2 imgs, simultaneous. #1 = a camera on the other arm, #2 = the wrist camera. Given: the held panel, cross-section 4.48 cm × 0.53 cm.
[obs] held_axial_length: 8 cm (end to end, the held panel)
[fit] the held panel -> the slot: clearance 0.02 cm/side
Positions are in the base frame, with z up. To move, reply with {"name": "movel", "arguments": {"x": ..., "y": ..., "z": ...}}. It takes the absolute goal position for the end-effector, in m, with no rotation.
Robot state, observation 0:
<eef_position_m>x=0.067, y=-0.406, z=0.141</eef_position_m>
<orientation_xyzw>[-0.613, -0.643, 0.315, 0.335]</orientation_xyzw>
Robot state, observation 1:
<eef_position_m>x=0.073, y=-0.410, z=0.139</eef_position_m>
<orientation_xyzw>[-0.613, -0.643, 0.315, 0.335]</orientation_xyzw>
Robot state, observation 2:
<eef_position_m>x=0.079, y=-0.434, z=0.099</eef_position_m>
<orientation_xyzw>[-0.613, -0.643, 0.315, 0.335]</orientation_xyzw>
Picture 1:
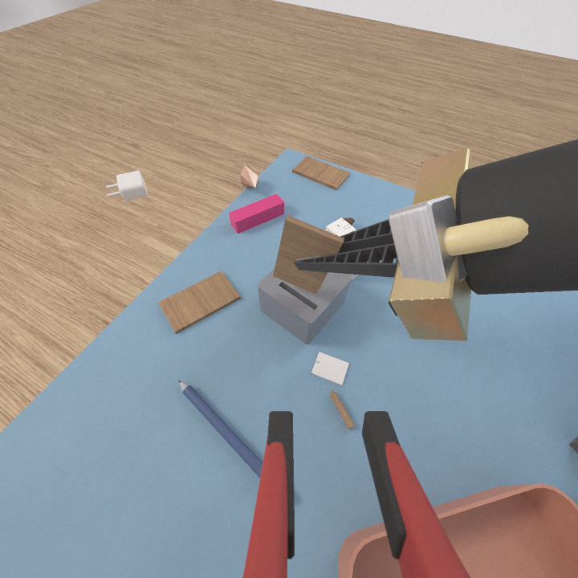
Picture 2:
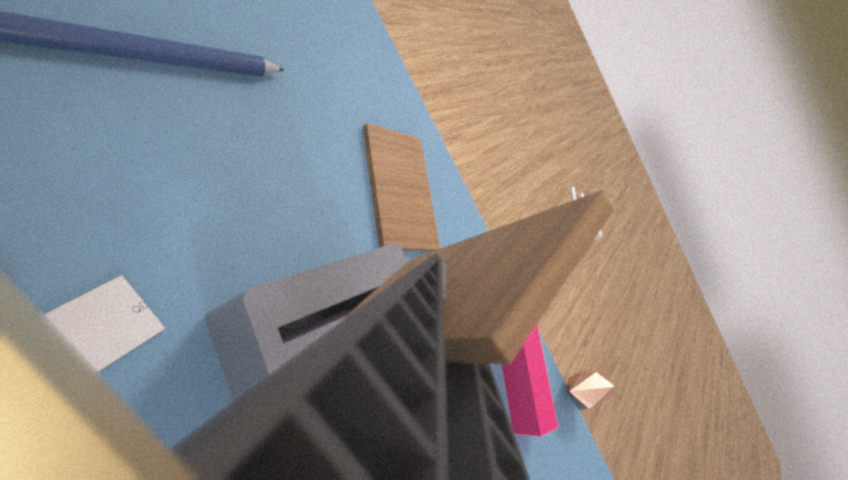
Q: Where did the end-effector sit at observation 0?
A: x=0.067, y=-0.406, z=0.141
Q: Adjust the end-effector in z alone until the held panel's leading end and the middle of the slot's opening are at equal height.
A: {"name": "movel", "arguments": {"x": 0.079, "y": -0.434, "z": 0.084}}
